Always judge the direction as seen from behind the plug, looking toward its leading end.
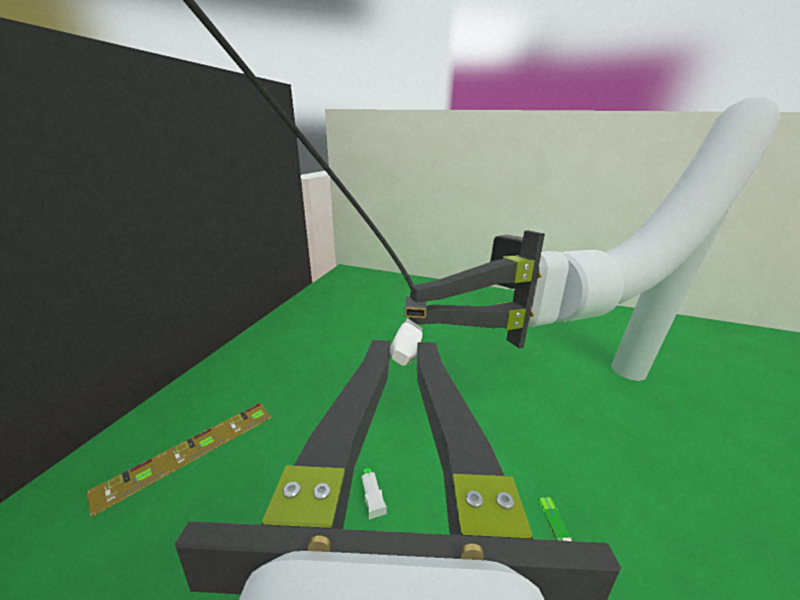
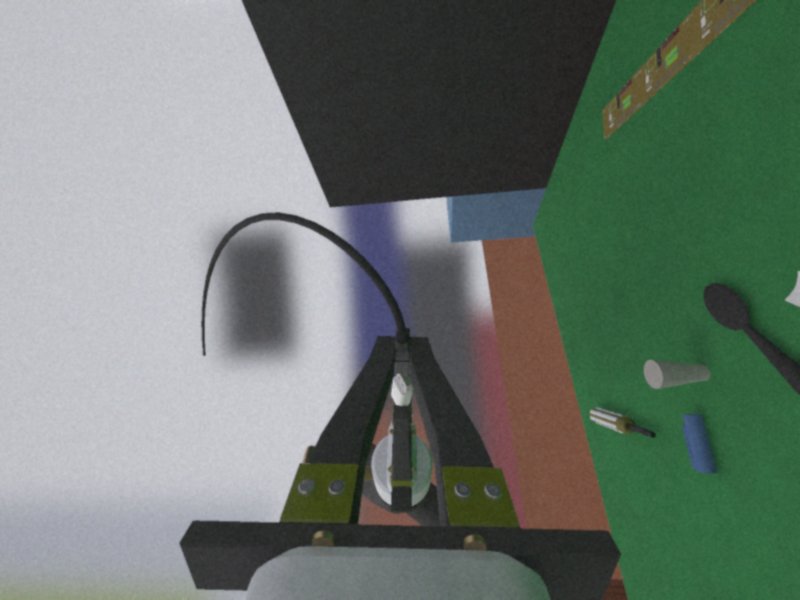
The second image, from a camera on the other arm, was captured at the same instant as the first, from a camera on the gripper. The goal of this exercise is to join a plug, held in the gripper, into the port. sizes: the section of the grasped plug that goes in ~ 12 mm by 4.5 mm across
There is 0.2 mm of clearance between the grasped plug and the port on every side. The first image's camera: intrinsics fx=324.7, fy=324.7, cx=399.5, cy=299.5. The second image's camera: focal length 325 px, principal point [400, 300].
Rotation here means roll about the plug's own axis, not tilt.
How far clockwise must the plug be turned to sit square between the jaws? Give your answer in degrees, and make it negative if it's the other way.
-30

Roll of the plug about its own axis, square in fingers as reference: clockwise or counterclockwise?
Clockwise
